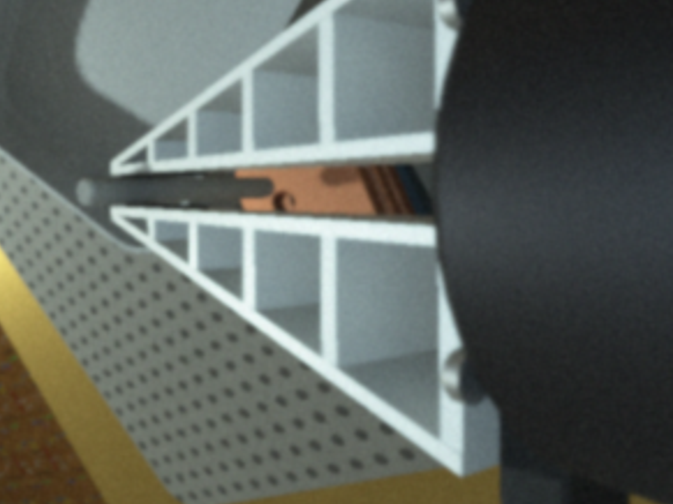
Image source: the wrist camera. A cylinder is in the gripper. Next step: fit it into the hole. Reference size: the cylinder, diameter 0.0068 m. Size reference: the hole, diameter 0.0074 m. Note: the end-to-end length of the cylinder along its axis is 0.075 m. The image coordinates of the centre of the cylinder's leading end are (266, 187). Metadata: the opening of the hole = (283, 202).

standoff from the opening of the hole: 9 mm
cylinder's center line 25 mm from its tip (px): (216, 188)
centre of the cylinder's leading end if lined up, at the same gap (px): (269, 203)
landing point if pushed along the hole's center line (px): (279, 187)

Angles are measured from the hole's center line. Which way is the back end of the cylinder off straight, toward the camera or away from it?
Away from the camera, by 4.3°.
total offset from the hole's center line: 5 mm
